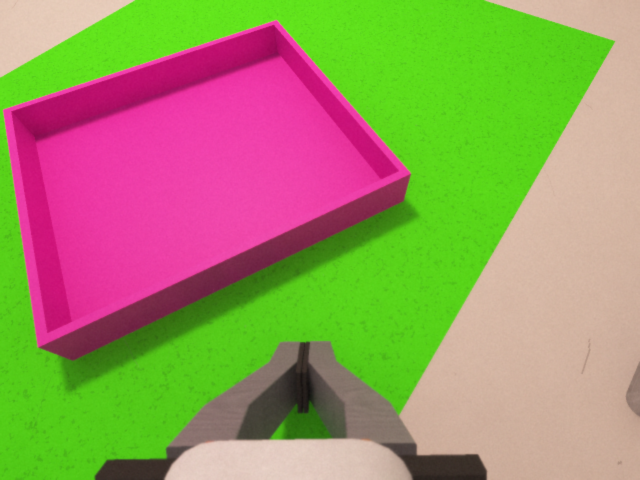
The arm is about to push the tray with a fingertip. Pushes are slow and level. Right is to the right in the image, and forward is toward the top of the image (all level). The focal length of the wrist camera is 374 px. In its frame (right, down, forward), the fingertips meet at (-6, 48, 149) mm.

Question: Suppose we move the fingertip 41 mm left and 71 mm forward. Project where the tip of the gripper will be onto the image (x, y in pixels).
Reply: (226, 214)

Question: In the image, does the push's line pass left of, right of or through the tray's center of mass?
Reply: Through it

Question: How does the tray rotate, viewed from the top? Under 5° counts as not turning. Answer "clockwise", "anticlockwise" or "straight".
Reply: straight
